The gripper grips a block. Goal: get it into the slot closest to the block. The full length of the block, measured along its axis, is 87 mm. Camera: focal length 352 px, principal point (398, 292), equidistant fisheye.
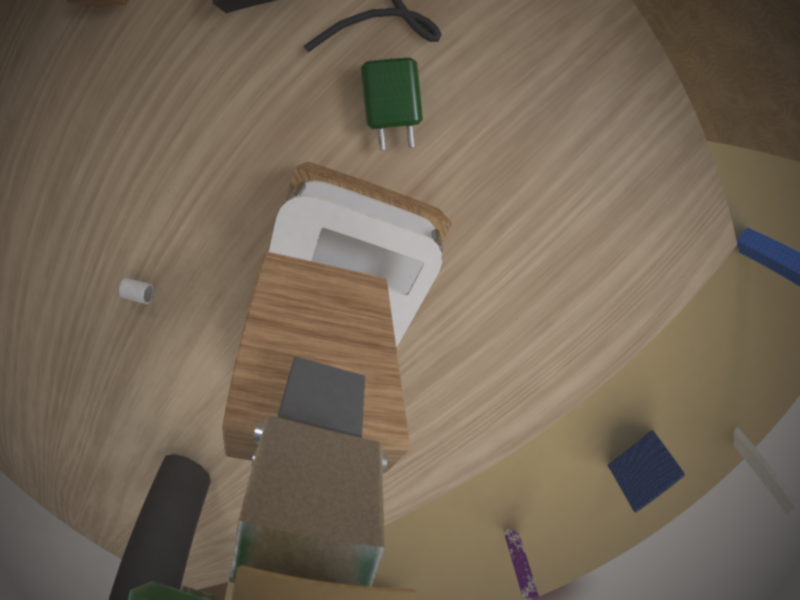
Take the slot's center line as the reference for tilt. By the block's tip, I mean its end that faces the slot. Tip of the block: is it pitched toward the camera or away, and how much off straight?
Toward, 3.8°

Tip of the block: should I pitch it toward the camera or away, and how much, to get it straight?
Away, 3.8°

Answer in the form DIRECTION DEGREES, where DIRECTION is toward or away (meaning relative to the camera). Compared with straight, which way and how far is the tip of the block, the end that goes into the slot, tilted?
toward 3.8

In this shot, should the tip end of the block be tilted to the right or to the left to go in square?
It should be tilted to the right.

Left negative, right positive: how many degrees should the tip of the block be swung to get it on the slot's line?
7.8°

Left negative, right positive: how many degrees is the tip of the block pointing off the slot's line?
-7.8°

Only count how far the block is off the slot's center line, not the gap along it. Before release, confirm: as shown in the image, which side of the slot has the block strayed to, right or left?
Left

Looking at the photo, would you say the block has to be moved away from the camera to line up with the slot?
Yes

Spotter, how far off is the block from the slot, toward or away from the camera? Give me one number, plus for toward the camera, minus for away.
+2.0 mm

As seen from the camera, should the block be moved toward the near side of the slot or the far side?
far
